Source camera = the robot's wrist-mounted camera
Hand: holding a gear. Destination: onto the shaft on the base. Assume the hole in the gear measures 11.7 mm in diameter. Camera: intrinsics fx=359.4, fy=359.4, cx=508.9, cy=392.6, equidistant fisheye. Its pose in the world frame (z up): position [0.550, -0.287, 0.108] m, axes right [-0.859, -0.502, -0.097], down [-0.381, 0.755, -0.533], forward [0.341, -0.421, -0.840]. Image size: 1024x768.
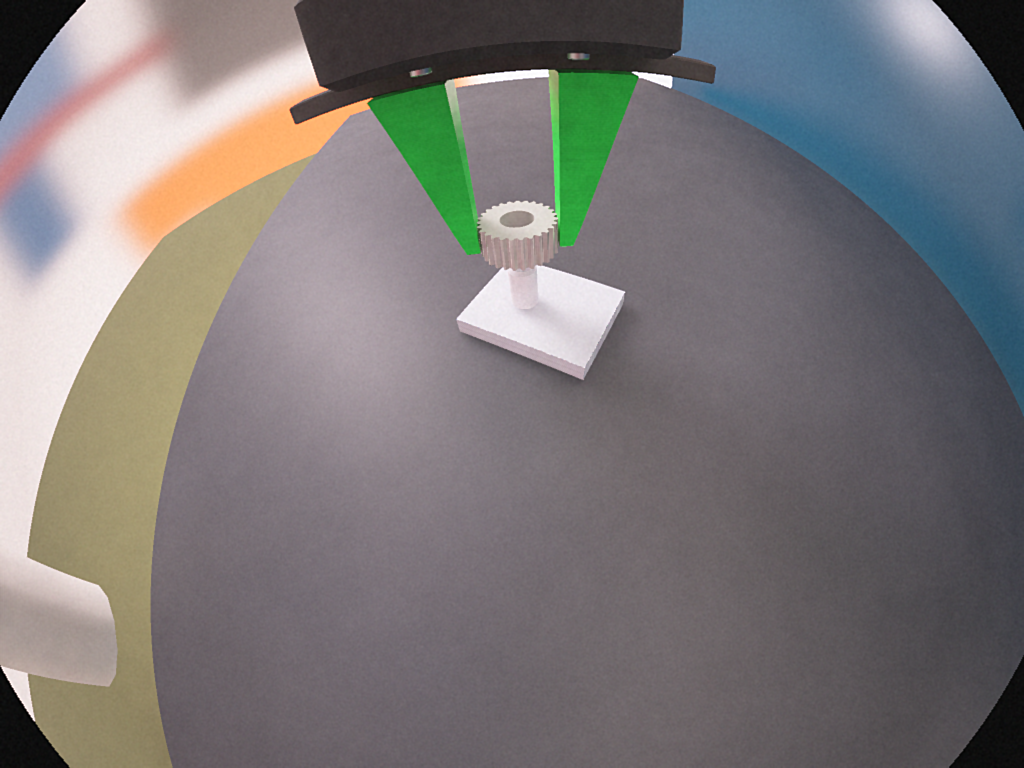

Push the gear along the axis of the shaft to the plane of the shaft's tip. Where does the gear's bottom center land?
x=521, y=265

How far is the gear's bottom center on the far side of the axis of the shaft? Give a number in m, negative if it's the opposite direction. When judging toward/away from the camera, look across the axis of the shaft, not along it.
-0.0003

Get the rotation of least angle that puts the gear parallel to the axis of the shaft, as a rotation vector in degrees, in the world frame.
[0, 0, 0]

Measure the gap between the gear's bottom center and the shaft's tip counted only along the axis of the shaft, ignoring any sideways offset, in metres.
0.0081

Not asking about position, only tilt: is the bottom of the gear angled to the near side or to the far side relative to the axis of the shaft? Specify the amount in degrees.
0°

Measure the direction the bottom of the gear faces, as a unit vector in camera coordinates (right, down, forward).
[0.09, 0.53, 0.84]

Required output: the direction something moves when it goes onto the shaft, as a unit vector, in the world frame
[0.00, 0.00, -1.00]

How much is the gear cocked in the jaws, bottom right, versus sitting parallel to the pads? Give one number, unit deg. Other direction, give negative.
0

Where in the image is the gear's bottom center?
x=519, y=247

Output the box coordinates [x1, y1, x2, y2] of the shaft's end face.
[510, 258, 533, 272]

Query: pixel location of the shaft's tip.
x=521, y=265
